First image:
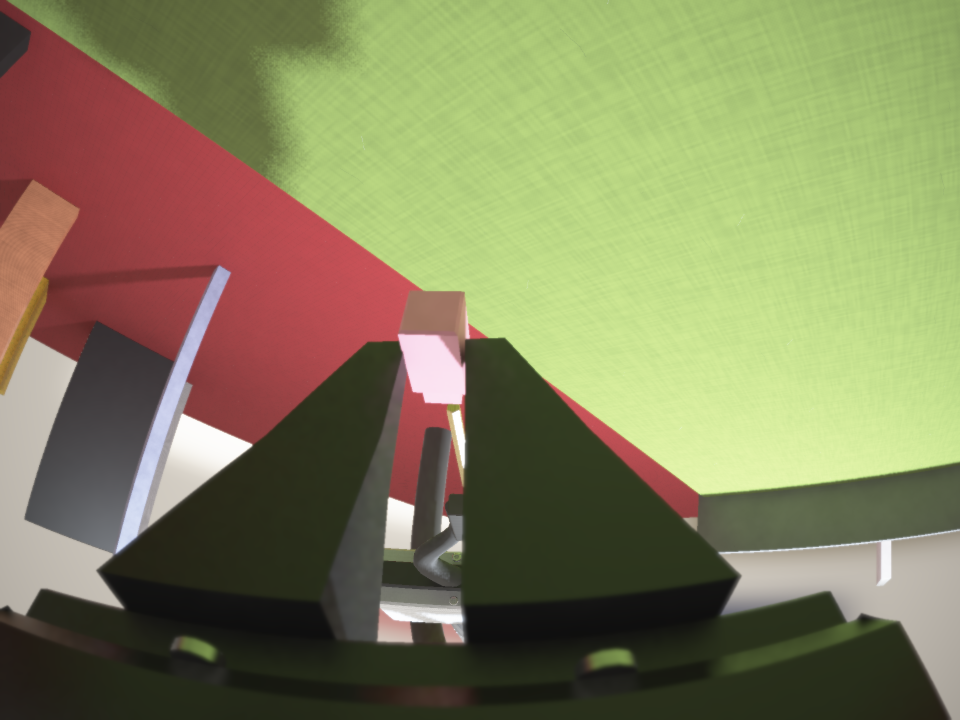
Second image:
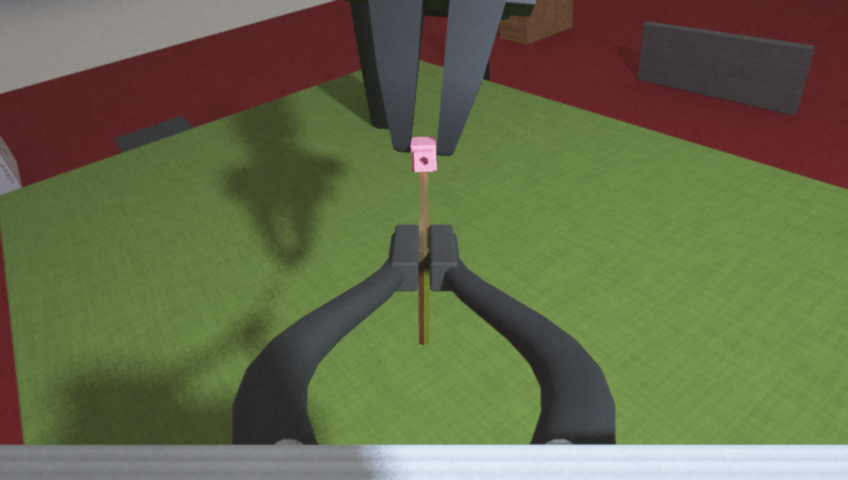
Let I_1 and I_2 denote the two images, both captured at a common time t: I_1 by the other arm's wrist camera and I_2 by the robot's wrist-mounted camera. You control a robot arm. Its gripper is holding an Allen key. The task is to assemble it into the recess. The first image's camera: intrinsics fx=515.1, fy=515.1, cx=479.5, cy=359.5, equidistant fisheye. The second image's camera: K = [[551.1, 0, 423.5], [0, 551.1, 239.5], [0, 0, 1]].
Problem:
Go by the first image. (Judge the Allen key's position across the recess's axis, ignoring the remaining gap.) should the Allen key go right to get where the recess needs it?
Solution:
no

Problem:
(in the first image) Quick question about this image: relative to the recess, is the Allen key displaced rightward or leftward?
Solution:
It's displaced rightward.

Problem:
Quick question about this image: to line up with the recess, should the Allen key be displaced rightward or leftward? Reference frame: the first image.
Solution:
It should be displaced leftward.

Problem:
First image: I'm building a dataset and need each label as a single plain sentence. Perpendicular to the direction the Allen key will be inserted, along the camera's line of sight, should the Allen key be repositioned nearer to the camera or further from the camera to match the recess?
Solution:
It should be repositioned nearer to the camera.
